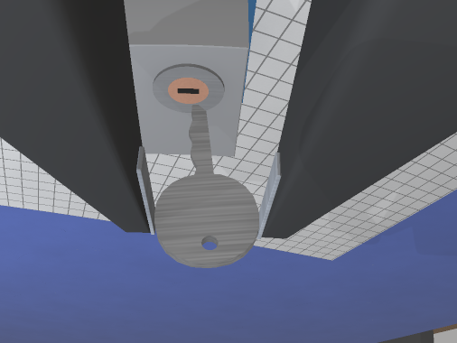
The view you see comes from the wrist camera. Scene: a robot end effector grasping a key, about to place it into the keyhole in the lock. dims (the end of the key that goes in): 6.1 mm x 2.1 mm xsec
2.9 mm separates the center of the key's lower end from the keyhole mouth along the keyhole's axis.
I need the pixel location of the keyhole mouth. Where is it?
(188, 91)

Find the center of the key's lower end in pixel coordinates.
(195, 107)

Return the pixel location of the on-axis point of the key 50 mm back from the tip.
(210, 254)

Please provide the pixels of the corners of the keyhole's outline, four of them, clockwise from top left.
(177, 88), (199, 88), (199, 93), (177, 93)

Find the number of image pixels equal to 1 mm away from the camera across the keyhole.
2.2

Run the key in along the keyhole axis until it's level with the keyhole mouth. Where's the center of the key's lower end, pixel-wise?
(195, 100)

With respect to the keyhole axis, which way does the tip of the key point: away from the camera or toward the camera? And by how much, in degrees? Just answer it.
away, 6 deg

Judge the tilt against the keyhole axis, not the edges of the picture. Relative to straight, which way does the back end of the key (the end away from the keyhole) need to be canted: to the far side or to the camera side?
Far side

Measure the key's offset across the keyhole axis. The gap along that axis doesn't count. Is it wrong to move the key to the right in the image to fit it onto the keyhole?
Yes

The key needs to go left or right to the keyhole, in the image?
Left

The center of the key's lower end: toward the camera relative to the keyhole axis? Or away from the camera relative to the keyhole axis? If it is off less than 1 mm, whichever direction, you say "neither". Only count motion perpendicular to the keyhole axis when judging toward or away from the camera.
away
